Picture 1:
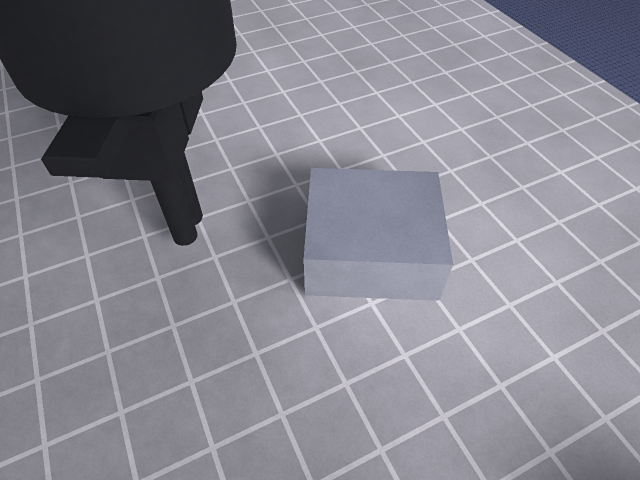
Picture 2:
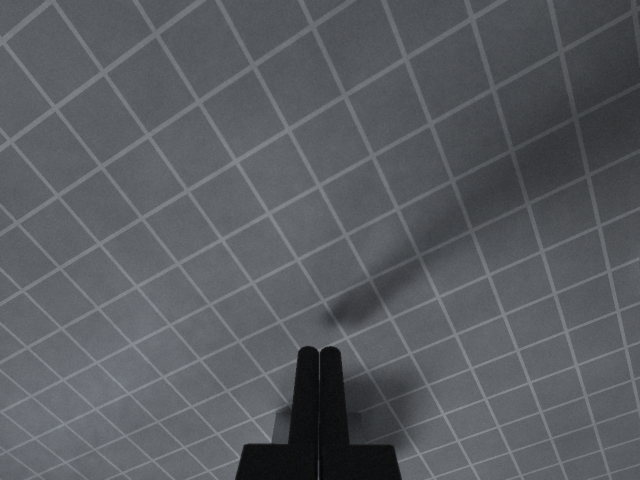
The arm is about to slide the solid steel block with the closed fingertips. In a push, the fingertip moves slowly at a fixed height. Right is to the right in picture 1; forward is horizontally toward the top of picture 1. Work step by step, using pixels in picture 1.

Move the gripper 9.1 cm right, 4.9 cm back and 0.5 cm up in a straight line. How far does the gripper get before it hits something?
Path of the gripper's tip: (188, 228) to (434, 332)
Height above the table: 0.9 cm to 1.4 cm
After 4.9 cm, a finger hits the solid steel block at (306, 242).
Answer: About 4.9 cm
